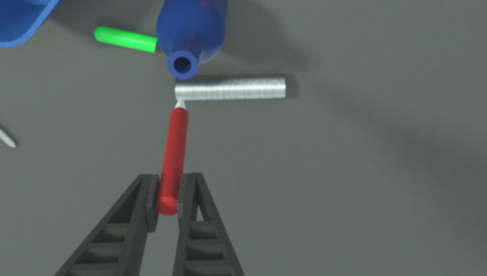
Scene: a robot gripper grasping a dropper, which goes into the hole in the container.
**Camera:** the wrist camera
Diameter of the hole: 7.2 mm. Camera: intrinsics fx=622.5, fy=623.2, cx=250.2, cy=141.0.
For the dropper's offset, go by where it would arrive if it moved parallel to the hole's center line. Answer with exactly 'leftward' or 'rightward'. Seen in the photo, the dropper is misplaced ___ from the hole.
rightward
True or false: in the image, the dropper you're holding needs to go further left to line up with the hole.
True
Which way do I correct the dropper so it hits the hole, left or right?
left
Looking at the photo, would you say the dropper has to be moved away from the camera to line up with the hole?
No
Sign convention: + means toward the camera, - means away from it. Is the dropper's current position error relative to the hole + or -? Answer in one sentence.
The error is -.
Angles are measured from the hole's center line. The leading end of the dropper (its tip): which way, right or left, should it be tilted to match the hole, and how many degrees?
Right, 2°
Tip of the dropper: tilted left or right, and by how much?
Left by 2°
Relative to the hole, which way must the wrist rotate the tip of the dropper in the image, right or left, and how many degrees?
Right, 2 degrees
